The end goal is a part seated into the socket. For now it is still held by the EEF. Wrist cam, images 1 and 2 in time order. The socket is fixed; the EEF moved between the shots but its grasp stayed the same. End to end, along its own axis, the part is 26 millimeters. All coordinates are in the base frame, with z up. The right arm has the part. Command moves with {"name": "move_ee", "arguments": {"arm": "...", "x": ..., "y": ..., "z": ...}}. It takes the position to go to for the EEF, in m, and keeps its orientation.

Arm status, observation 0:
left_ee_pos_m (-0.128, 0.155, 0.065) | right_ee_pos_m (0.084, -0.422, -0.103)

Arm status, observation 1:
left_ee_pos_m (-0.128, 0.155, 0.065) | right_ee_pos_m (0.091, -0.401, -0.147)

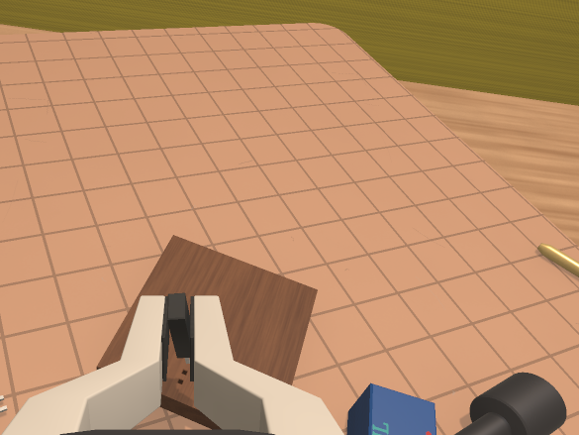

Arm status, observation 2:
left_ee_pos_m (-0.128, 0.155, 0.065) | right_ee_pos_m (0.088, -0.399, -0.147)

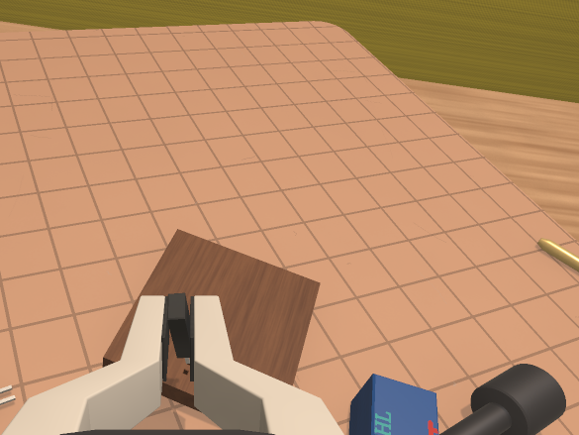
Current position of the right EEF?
(0.088, -0.399, -0.147)
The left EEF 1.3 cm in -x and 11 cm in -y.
{"name": "move_ee", "arguments": {"arm": "left", "x": -0.141, "y": 0.045, "z": 0.065}}
